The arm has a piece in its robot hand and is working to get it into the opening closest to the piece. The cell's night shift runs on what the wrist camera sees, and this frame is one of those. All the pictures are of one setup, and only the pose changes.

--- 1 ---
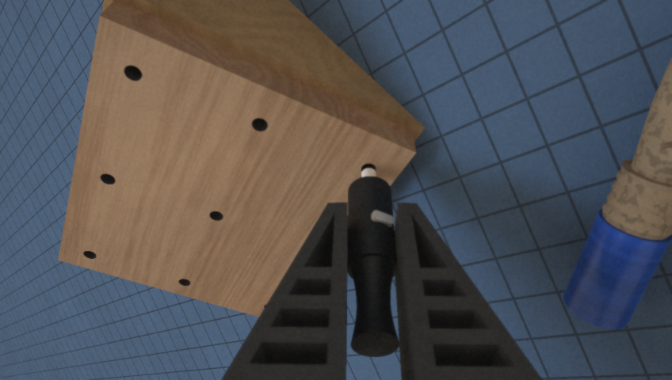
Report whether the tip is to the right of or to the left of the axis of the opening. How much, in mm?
0 mm

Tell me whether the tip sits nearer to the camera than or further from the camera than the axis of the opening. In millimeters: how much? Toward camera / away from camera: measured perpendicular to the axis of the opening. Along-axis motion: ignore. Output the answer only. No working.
0 mm

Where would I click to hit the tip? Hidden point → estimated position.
(368, 173)

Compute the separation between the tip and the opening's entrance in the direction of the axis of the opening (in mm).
2

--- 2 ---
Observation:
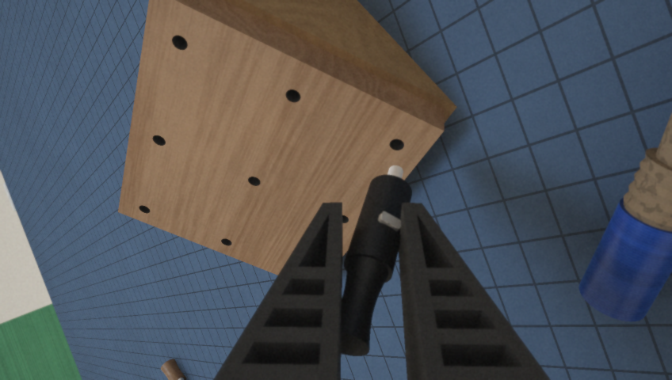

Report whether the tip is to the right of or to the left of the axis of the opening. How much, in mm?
1 mm right

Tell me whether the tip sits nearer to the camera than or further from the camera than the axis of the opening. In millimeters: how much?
1 mm further

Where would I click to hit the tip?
(396, 170)

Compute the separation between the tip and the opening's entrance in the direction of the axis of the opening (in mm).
9

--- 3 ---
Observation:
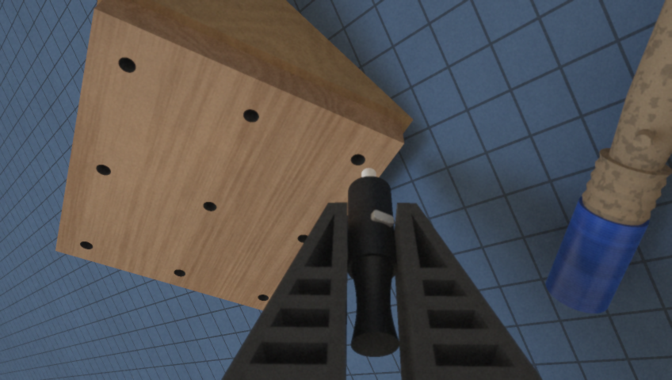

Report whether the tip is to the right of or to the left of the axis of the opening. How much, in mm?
3 mm right

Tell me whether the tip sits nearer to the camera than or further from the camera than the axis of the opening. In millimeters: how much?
0 mm

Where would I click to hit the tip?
(368, 173)

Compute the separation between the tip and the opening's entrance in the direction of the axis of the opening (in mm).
6

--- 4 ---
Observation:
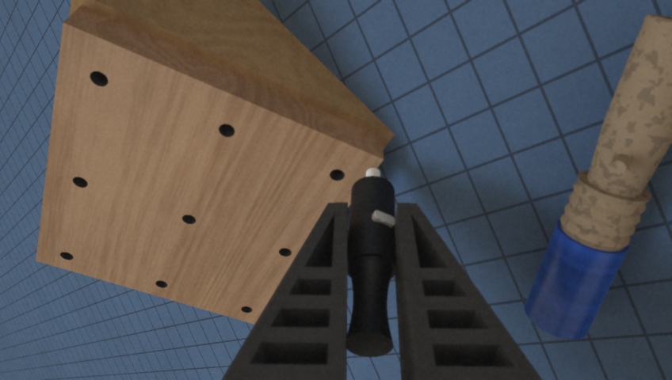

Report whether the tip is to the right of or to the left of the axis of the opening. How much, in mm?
10 mm right

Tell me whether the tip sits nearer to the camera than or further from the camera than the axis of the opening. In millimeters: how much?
2 mm nearer

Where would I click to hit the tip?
(373, 172)

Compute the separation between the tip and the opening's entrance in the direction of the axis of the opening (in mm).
1
